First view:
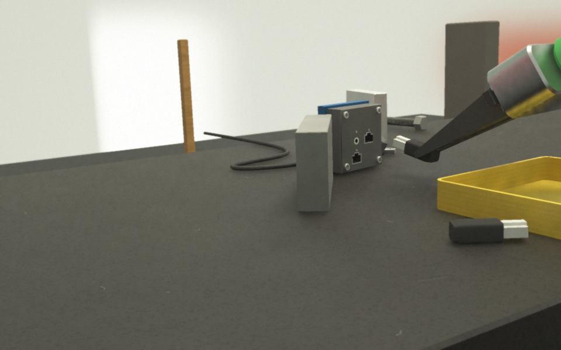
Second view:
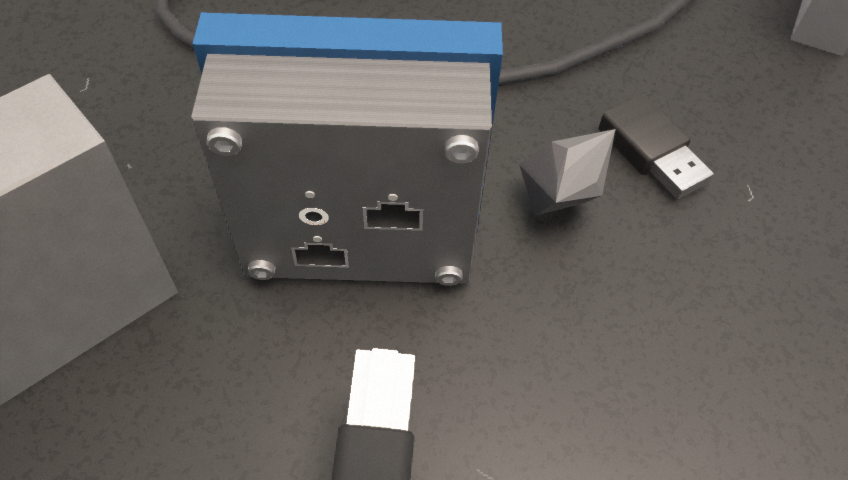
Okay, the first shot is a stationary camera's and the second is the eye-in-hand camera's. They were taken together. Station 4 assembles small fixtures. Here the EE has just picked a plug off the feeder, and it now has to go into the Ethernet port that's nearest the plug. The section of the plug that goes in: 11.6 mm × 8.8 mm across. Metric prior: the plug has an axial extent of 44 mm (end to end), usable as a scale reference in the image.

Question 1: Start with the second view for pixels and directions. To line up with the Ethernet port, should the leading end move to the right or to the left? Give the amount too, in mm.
0 mm
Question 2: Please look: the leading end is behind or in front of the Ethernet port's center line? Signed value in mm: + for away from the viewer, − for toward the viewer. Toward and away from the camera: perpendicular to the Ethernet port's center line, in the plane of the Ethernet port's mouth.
0
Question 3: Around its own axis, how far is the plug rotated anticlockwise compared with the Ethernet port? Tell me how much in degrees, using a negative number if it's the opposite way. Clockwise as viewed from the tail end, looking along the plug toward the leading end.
0
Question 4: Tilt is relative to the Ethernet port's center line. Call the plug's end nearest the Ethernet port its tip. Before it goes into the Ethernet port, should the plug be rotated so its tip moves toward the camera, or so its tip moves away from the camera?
It should be rotated so its tip moves away from the camera.
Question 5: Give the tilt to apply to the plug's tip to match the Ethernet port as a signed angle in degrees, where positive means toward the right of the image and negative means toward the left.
-3°
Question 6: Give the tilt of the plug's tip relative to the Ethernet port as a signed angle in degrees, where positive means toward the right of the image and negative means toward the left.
+3°
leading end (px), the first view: (397, 141)
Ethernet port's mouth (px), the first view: (368, 138)
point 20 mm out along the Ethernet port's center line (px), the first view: (385, 140)
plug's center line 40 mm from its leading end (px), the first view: (431, 154)
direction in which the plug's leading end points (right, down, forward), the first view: [-0.61, -0.32, 0.72]
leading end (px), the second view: (386, 355)
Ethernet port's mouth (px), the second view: (393, 219)
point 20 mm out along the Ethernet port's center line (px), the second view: (389, 296)
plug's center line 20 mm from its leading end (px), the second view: (374, 458)
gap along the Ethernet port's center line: 34 mm
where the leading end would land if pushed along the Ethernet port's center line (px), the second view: (393, 219)
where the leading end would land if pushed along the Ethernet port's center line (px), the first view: (368, 138)
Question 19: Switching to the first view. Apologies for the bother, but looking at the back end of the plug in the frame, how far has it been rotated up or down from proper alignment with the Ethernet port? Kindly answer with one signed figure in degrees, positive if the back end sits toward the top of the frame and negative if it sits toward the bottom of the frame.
-12°
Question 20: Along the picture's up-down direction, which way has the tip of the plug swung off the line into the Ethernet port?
Upward
